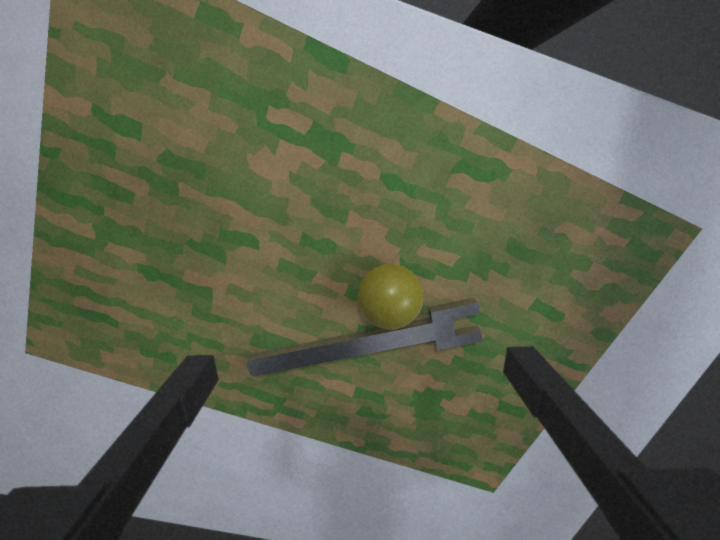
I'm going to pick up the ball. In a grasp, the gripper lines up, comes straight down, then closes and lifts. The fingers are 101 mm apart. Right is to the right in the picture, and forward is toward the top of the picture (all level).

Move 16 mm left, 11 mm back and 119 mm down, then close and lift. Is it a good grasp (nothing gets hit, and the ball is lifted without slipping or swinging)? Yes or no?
No

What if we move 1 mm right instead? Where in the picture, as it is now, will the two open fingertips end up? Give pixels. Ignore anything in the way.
(220, 367) and (508, 359)

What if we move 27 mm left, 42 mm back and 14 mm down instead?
(183, 427) and (414, 421)

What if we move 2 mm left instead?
(209, 367) and (497, 359)

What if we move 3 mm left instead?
(207, 367) and (496, 359)

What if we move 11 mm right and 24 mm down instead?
(267, 330) and (505, 324)

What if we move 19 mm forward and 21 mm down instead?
(230, 292) and (489, 285)

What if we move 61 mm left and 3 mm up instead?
(30, 374) and (328, 366)

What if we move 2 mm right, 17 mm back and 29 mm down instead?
(253, 359) and (474, 353)
